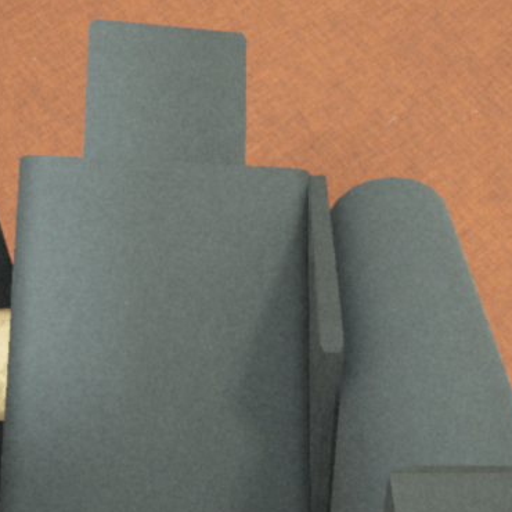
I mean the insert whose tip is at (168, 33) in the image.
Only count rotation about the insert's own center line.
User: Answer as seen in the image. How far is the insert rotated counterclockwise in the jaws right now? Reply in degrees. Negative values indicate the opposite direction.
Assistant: -13

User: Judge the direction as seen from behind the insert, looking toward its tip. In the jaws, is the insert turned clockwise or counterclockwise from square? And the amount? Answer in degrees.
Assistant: clockwise, 13 degrees
